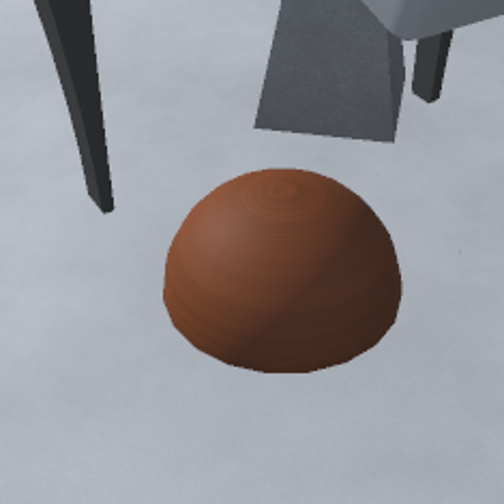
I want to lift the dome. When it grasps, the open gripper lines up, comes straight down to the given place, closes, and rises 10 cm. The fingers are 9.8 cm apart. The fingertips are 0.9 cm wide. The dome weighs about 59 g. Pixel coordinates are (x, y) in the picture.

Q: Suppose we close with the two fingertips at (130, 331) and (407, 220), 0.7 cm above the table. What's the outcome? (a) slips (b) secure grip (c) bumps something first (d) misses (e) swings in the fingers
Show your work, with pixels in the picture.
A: Way in: clear.
The fingers overlap it by 2.9 cm from their tips.
Width at the pads: 7.0 cm
Once gripped, the pads press on it about 15° from head-on.
Weight: about 59 g
Center of mass: (282, 252), 0.1 cm horizontally from the middle of where it's gripped
The pads can hold that.
Answer: b
